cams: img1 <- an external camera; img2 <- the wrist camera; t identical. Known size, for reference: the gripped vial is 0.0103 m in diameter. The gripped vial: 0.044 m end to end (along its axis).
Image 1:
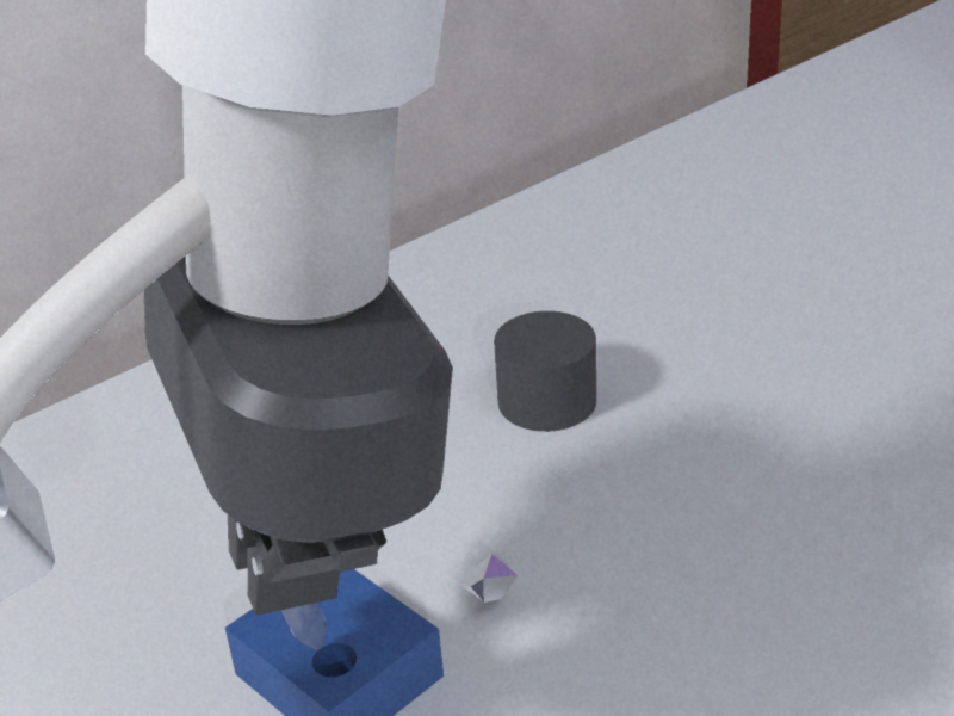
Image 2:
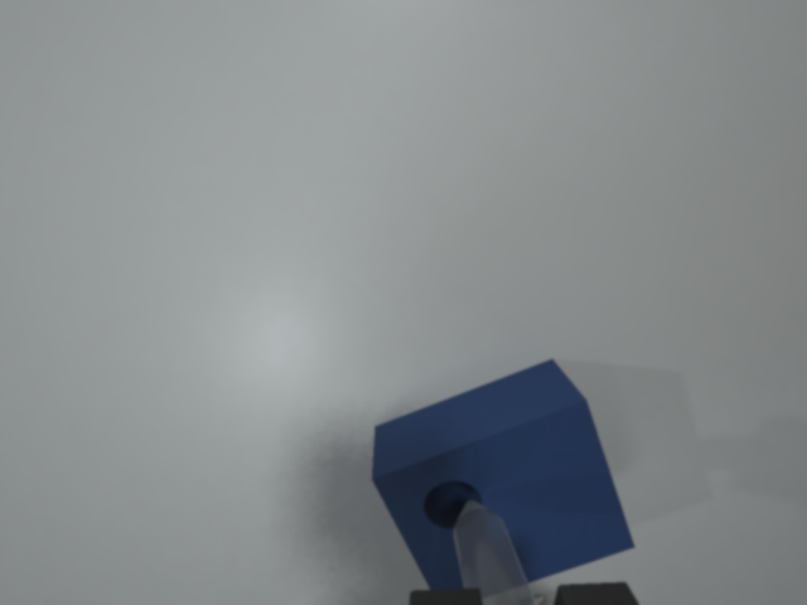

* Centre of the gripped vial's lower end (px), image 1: (318, 646)
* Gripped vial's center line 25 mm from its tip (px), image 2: (498, 594)
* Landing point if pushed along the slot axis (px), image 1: (320, 655)

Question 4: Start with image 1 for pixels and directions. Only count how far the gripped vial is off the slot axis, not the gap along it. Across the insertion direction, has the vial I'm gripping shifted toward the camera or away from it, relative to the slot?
It has shifted away from the camera.

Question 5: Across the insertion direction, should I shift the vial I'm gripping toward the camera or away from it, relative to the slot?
I should shift it toward the camera.
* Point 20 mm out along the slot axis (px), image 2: (467, 584)
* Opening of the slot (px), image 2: (452, 505)
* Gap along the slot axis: 4 mm
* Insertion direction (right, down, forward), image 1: [0.06, 0.82, 0.57]
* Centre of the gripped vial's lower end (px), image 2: (471, 505)

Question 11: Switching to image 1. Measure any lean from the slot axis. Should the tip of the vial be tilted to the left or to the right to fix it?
The tip should be tilted to the left.
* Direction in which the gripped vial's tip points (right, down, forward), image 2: [-0.02, -0.12, 0.99]
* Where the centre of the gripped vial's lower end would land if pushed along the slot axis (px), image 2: (468, 493)
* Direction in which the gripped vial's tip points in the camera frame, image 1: [0.23, 0.75, 0.62]
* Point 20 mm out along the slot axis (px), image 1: (326, 611)
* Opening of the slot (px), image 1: (334, 660)

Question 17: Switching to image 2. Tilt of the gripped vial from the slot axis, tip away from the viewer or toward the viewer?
Away

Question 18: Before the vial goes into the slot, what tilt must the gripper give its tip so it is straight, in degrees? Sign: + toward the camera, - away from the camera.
+10°
